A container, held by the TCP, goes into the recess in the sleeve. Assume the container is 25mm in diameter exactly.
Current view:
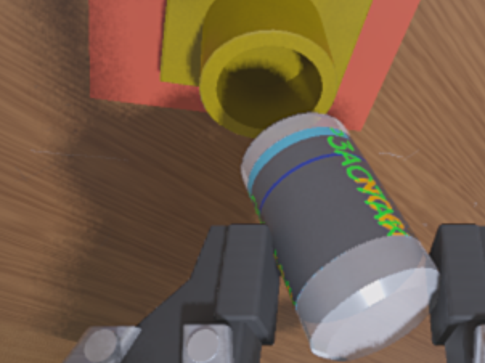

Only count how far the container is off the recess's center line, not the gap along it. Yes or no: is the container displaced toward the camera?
Yes

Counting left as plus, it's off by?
-3.6 mm

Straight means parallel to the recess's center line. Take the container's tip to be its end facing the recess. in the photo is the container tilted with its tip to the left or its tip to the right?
left

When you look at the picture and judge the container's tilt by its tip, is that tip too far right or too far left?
The tip is too far left.
